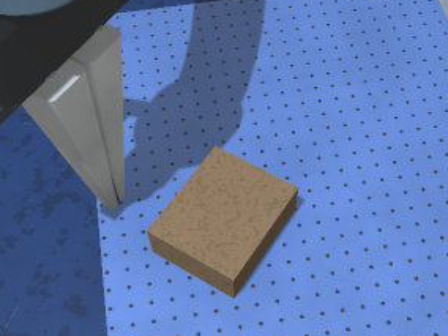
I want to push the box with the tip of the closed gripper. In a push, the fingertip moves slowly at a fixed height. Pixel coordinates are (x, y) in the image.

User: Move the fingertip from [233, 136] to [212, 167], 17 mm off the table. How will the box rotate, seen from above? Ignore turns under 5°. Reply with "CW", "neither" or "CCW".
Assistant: CCW
